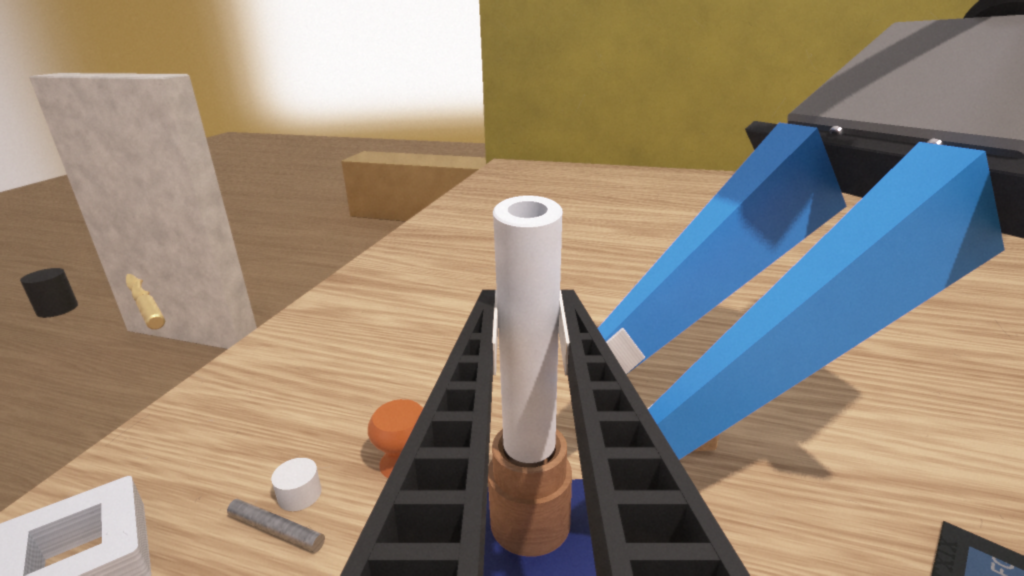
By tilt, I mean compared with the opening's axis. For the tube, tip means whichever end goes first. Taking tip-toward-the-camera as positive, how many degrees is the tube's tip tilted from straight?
-7 degrees
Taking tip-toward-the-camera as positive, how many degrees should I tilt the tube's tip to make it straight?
7 degrees
